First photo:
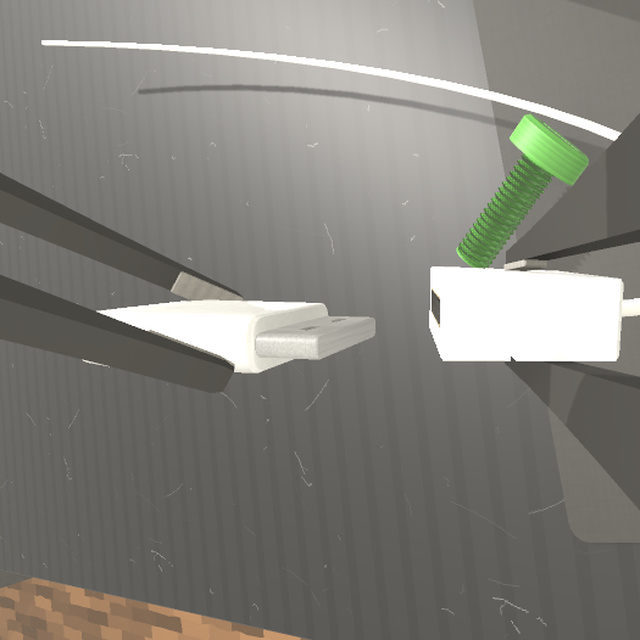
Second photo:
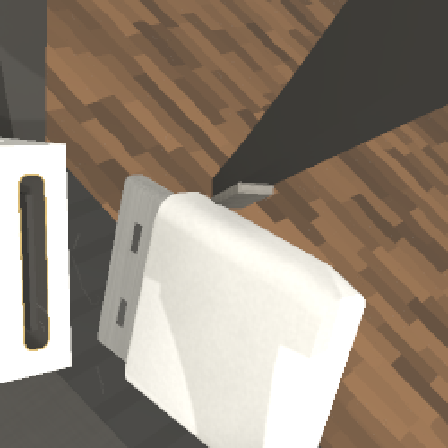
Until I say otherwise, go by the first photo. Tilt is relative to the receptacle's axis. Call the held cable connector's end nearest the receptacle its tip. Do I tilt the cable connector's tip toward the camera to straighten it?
No.
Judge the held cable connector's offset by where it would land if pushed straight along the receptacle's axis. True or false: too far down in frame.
True
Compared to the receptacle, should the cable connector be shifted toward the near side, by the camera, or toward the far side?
Toward the far side, 1.8 mm.
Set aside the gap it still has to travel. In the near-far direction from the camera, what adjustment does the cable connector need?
Move it farther from the camera.
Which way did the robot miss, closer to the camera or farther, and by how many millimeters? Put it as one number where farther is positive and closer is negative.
-1.8 mm
